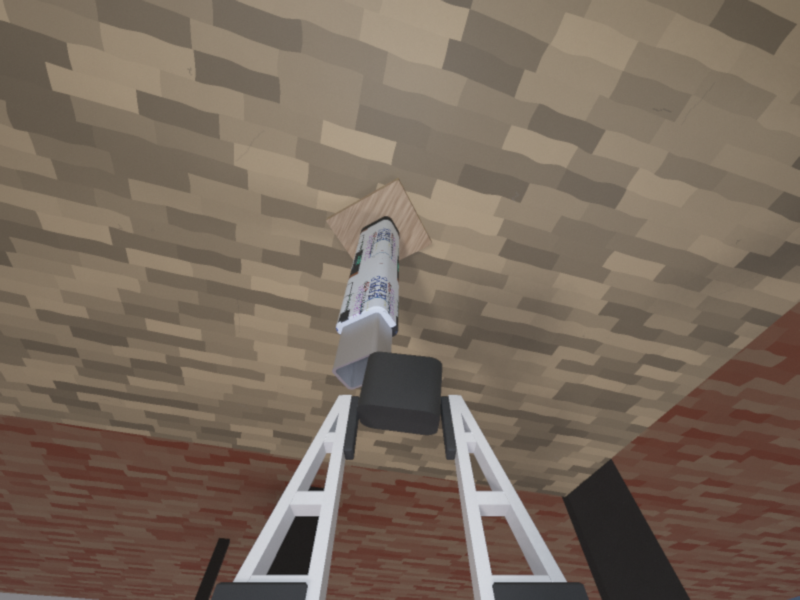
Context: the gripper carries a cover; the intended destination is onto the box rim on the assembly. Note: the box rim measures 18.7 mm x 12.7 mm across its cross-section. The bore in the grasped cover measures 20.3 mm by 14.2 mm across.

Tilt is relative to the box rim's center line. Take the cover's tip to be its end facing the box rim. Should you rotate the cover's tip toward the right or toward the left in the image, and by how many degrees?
Toward the left, 6.5°

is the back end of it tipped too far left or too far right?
left

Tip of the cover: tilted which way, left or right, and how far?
6.5° to the right

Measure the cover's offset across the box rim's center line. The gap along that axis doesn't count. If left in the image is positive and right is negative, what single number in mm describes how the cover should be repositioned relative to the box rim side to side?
+15 mm

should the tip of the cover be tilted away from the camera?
yes

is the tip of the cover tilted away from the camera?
no

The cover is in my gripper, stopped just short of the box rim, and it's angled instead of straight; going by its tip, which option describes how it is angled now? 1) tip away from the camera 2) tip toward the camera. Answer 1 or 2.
2

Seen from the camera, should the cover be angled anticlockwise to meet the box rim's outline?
Yes

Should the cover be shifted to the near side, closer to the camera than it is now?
No

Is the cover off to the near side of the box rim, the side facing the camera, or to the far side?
near
